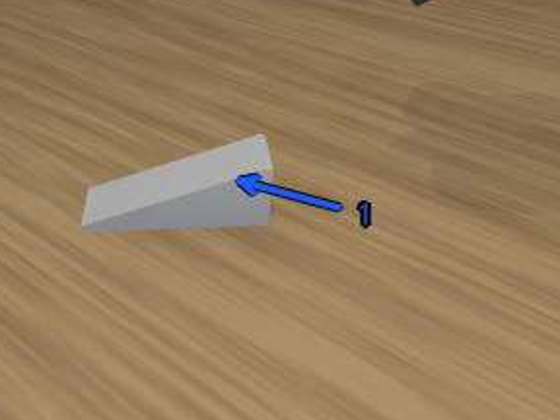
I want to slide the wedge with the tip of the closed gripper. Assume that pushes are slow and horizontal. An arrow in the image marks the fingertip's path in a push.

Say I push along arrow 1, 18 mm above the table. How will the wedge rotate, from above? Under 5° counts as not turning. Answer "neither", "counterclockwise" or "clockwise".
neither
